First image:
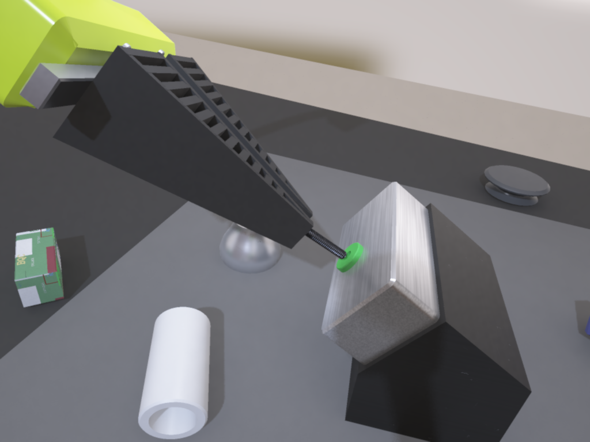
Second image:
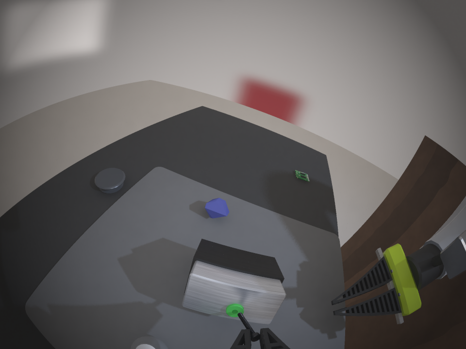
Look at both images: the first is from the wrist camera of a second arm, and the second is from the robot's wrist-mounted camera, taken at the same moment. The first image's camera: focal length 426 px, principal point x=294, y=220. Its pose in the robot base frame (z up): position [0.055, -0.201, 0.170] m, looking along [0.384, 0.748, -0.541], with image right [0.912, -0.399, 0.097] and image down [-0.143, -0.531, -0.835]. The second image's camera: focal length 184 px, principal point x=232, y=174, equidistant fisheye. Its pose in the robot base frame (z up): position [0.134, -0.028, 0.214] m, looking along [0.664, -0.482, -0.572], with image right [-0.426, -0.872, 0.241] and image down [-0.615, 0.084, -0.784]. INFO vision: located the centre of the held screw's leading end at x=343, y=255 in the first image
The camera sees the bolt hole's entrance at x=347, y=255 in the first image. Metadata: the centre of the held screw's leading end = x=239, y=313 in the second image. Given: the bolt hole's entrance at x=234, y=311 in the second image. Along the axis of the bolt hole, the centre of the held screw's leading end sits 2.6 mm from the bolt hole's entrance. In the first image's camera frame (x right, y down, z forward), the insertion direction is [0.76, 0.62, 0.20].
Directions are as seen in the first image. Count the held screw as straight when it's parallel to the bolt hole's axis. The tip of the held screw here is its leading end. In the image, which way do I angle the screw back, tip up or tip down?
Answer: Tip down

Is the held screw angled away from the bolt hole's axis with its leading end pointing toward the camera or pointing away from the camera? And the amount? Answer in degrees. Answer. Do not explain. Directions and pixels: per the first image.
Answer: away, 20°

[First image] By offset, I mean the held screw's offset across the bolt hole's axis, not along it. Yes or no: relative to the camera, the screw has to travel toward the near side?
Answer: No

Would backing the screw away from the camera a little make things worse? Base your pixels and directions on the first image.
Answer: No

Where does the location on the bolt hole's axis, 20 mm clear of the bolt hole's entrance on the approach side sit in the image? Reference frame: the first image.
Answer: x=312, y=227

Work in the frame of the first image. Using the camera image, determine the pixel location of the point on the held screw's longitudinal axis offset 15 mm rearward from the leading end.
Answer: x=319, y=239

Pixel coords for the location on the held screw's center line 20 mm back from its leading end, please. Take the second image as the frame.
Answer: x=250, y=329

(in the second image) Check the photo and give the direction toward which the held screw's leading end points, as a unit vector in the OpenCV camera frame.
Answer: [-0.35, -0.01, 0.94]

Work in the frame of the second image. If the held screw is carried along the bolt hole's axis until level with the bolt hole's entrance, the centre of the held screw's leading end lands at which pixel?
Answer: x=239, y=311

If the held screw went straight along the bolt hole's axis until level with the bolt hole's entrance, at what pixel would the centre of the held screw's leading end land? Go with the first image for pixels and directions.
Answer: x=347, y=259

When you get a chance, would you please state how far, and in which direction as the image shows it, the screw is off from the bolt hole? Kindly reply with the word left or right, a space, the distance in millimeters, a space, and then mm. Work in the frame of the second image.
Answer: right 3.7 mm

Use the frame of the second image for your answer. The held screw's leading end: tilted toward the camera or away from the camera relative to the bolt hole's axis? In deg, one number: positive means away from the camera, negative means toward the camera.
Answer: +1
